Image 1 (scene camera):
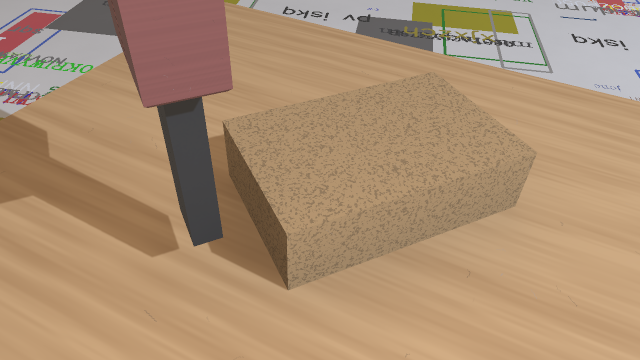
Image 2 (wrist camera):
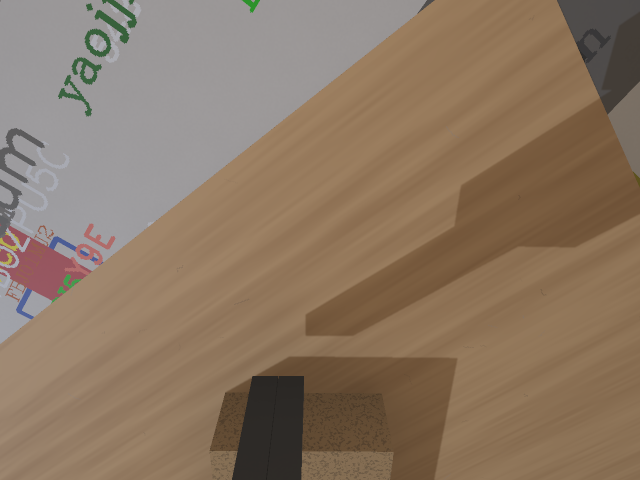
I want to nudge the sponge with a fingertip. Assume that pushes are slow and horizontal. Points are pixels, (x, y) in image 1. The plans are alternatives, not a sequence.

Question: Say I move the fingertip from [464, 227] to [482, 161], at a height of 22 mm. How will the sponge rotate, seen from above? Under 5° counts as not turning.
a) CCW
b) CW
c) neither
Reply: a

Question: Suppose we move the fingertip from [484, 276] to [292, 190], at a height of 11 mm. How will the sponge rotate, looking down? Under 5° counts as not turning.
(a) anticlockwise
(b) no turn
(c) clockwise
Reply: c

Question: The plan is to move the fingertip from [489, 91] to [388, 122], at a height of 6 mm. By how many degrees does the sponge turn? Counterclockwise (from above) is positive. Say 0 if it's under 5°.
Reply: 10

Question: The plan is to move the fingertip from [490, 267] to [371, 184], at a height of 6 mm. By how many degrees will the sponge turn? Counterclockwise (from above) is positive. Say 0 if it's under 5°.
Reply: 0

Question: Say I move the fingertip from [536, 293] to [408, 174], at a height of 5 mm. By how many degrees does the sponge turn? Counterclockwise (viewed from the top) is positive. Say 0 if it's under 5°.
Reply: 22

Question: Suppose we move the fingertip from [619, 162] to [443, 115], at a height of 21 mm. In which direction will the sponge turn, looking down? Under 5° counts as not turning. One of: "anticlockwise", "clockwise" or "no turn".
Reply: anticlockwise
